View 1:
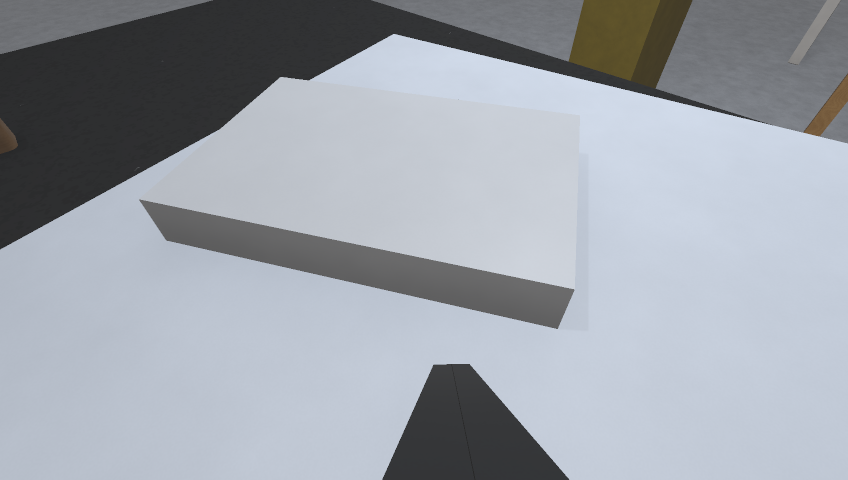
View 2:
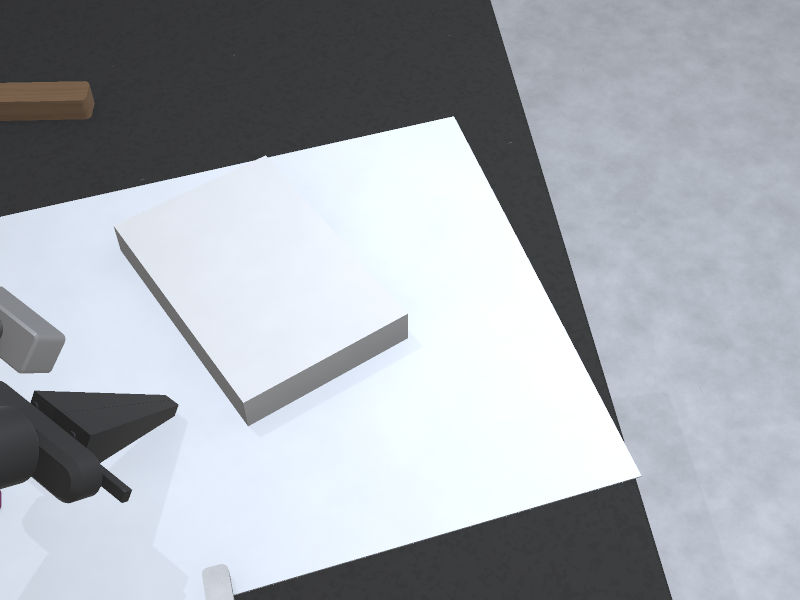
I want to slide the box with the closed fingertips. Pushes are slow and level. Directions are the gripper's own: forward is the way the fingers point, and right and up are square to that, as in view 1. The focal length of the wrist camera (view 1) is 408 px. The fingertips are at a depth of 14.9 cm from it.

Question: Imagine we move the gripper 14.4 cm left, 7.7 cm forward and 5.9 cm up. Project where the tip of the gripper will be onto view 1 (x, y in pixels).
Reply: [167, 203]

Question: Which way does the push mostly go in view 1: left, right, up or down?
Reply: left

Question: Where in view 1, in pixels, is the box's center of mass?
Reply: [387, 173]

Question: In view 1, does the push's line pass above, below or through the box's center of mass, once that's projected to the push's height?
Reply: Below it

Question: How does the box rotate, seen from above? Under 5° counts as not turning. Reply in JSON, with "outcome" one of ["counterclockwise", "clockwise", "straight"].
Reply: {"outcome": "clockwise"}
